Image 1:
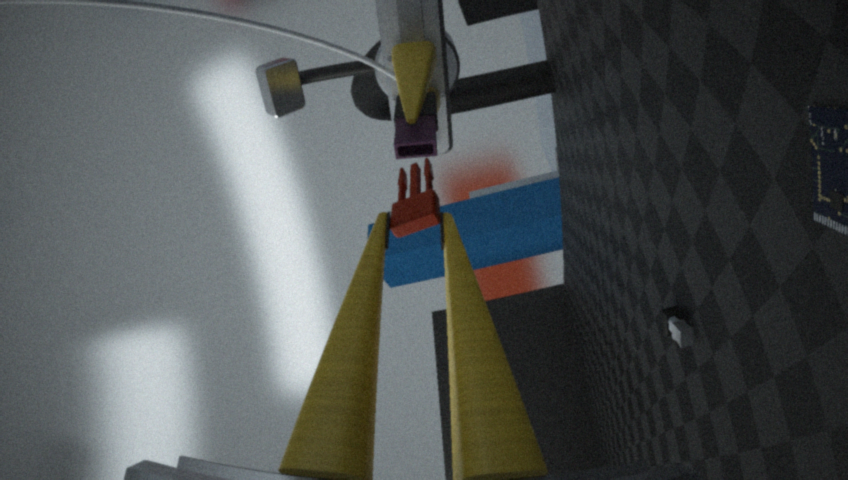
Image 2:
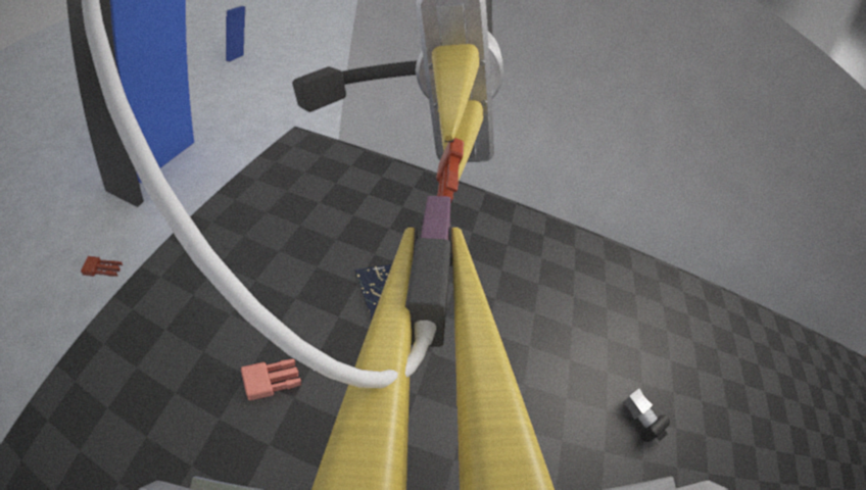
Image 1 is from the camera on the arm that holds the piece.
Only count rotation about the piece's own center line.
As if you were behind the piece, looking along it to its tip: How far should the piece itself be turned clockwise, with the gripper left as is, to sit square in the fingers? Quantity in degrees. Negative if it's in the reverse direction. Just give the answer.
27
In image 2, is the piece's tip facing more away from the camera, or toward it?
toward
